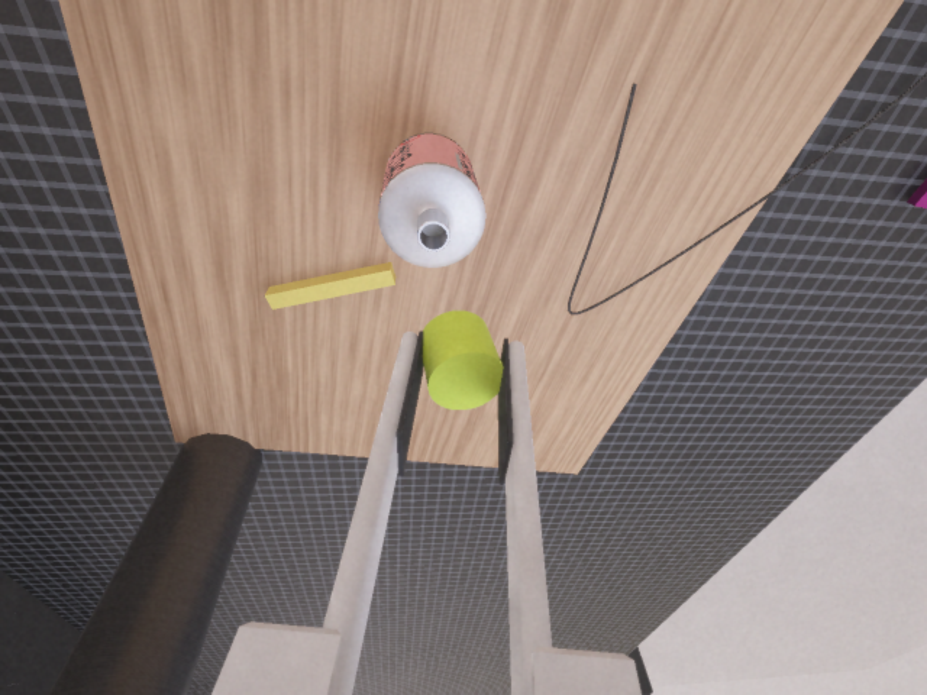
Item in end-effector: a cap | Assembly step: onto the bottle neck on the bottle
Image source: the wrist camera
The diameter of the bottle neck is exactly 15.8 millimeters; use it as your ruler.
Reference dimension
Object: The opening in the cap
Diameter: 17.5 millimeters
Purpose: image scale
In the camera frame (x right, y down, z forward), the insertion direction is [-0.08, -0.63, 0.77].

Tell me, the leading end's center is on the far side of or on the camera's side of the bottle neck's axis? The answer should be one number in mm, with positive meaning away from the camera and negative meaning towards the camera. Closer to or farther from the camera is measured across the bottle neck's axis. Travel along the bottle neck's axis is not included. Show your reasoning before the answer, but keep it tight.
Leading end at [454, 338], bottle neck at [433, 236]
Gap along the axis ≈ 83.3 mm
Pushed straight on, it lands at [442, 228]
Its miss has a component of 7.9 px towards the camera
Scale that way ≈ 2.03 px/mm
Offset = 7.9 / 2.03 = 3.9 mm
Answer: -3.9
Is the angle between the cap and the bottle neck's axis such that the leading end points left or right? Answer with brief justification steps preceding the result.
Leading end at [454, 338]
10 mm back along its center line: [460, 359]
If it were straight, that would be at [456, 359]
The difference has a component of 3.8 px right
At about 3.39 px/mm, that's 3.8 / 3.39 = 1.1 mm
Its back end leans asin(1.1 / 10) = 6° that way, so its leading end points left
Answer: left
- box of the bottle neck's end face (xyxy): [416, 220, 450, 252]
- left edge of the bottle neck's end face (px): [416, 238]
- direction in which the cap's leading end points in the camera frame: [-0.19, -0.63, 0.76]
